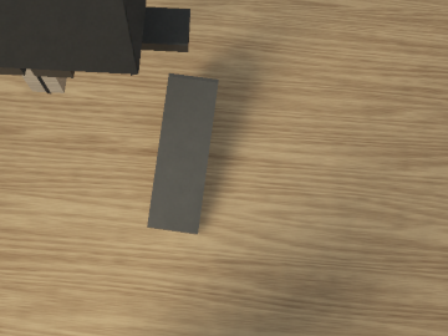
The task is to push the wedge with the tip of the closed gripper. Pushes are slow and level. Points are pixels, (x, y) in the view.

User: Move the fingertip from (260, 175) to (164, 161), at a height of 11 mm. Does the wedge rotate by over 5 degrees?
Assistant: Yes
